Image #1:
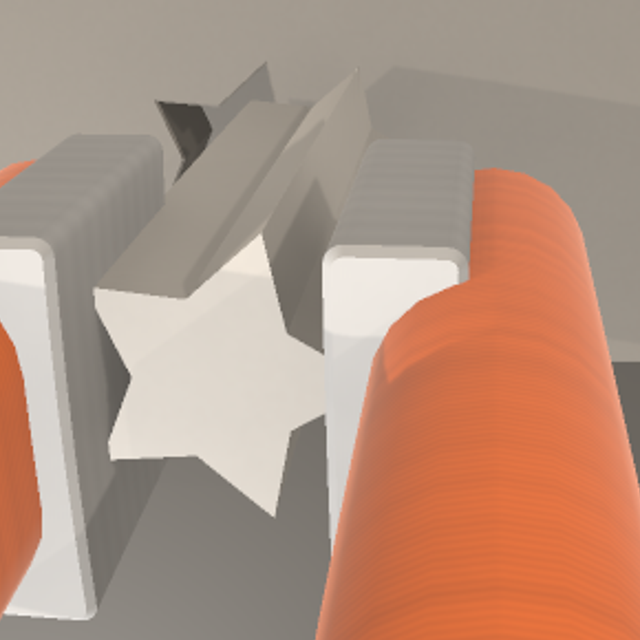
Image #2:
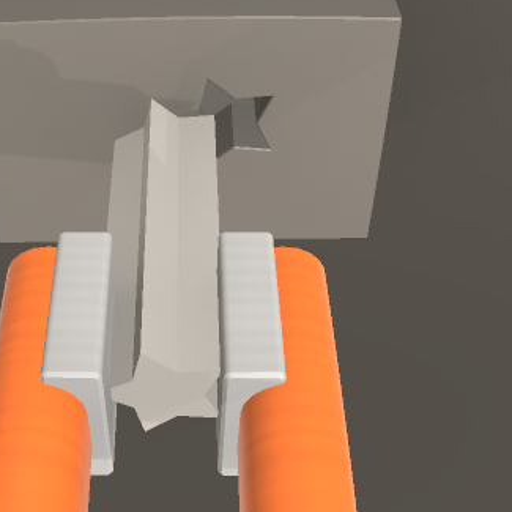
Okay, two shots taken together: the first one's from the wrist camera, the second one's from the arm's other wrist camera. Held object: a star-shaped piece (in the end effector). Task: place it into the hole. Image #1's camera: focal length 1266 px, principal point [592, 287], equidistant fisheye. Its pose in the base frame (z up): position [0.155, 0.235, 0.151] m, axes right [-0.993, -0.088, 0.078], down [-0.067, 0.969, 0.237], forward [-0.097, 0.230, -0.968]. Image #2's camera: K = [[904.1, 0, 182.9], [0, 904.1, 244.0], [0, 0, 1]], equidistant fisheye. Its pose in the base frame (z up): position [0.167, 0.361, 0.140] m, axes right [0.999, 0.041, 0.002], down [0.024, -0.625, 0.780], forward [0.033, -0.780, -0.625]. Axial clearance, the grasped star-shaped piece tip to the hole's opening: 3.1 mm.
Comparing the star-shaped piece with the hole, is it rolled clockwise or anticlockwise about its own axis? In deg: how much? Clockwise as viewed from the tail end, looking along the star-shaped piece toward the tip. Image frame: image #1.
1° clockwise

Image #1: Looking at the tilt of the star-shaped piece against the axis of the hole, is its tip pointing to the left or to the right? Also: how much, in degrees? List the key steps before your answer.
Tip at [328, 157]
50 mm back along its center line: [226, 361]
If it were straight, that would be at [226, 361]
The difference has a component of 0.0 px to the right
At about 16.27 px/mm, that's 0.0 / 16.27 = 0.0 mm
Its tail end leans asin(0.0 / 50) = 0° that way
So: 0°

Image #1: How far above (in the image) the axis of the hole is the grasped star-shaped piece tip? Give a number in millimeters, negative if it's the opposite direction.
+0.6

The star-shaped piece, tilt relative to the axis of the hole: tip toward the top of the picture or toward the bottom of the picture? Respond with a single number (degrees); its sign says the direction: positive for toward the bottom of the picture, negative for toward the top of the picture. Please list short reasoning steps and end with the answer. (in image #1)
Tip at [328, 157]
50 mm back along its center line: [226, 361]
If it were straight, that would be at [226, 361]
The difference has a component of 0.0 px toward the top of the picture
At about 15.64 px/mm, that's 0.0 / 15.64 = 0.0 mm
Its tail end leans asin(0.0 / 50) = 0° that way
So: 0

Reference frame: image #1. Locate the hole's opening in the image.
[237, 159]

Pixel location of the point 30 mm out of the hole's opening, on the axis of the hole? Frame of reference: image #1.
[165, 253]

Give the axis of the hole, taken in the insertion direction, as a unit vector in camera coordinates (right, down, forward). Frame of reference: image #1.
[-0.07, -0.34, 0.94]

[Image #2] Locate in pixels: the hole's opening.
[224, 124]

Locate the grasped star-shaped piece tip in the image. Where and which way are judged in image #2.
[169, 140]

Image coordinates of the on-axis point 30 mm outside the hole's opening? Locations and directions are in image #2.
[231, 247]

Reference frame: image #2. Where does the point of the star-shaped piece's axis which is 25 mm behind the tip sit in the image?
[167, 244]

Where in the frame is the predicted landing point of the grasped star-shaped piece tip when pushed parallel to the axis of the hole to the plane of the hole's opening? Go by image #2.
[169, 129]

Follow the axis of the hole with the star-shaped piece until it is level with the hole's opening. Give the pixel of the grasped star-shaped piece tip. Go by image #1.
[332, 149]
